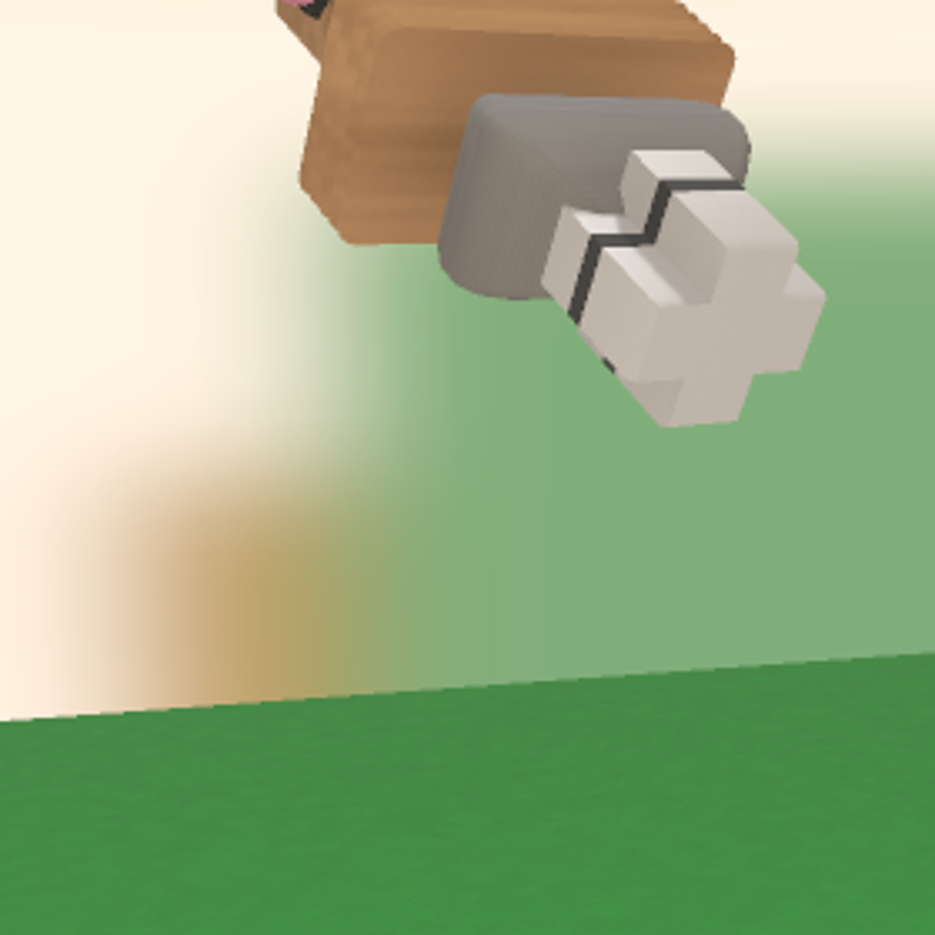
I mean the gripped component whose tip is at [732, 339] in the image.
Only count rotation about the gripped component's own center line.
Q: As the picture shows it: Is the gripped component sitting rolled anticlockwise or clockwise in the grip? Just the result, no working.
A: anticlockwise
